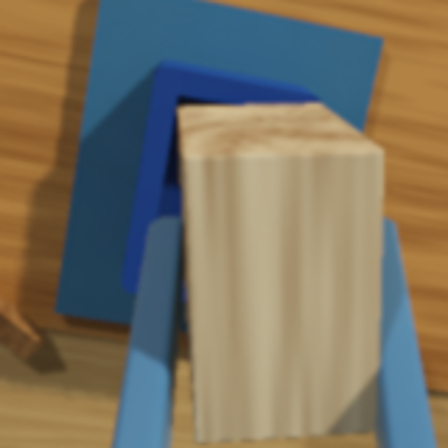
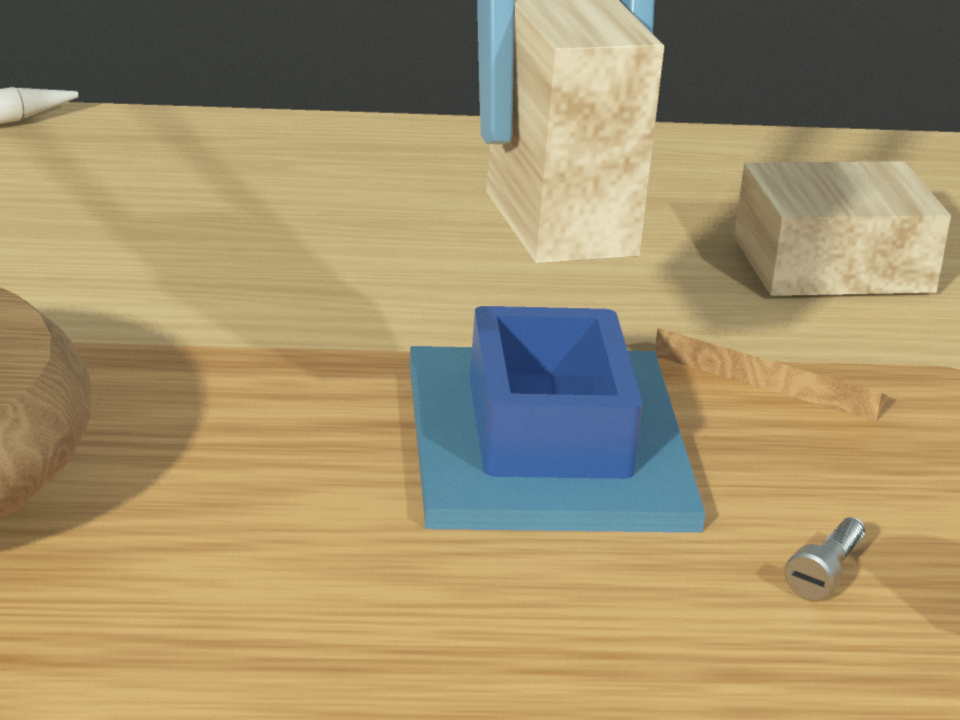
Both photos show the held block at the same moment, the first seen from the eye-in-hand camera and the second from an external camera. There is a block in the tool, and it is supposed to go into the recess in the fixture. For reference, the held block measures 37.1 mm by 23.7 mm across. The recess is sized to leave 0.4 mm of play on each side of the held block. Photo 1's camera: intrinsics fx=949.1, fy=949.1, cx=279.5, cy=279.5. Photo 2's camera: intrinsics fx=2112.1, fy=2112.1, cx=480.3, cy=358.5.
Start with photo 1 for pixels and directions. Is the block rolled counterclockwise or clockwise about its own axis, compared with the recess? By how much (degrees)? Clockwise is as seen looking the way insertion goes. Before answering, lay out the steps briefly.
Across its leading end, its midline runs from (182, 216) to (319, 211)
Matched to the recess, that would run from (183, 202) to (318, 225)
So it's rolled about 12° counterclockwise
Answer: 12° counterclockwise
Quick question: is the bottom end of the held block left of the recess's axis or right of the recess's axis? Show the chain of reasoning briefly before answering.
Leading end at (251, 214), recess at (220, 195)
Gap along the axis ≈ 35.8 mm
Pushed straight in, it lands at (236, 174)
Its miss has a component of 15.8 px right
Scale that way ≈ 4.79 px/mm
Offset = 15.8 / 4.79 = 3.3 mm
Answer: right
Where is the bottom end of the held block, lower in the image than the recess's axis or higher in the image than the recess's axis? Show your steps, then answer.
Leading end at (251, 214), recess at (220, 195)
Gap along the axis ≈ 35.8 mm
Pushed straight in, it lands at (236, 174)
Its miss has a component of 20.9 px up in the image
Scale that way ≈ 4.72 px/mm
Offset = 20.9 / 4.72 = 4.4 mm
Answer: higher
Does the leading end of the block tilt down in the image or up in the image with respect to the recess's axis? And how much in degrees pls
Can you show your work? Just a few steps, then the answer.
Leading end at (251, 214)
30 mm back along its center line: (270, 261)
If it were straight, that would be at (271, 262)
The difference has a component of 0.7 px up in the image
At about 6.76 px/mm, that's 0.7 / 6.76 = 0.1 mm
Its back end leans asin(0.1 / 30) = 0° that way
Answer: 0°
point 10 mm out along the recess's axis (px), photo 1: (223, 206)
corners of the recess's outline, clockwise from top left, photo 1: (177, 94), (296, 117), (260, 290), (147, 272)
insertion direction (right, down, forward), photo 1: [-0.12, -0.29, 0.95]
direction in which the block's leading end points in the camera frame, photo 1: [-0.12, -0.29, 0.95]
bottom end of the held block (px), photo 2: (560, 223)
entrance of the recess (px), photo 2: (555, 354)
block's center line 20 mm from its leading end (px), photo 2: (568, 141)
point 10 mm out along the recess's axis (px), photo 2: (559, 316)
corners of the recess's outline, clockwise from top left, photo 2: (496, 315), (597, 318), (618, 395), (510, 393)
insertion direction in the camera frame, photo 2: [-0.07, 0.88, 0.48]
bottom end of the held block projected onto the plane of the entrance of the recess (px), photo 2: (547, 364)
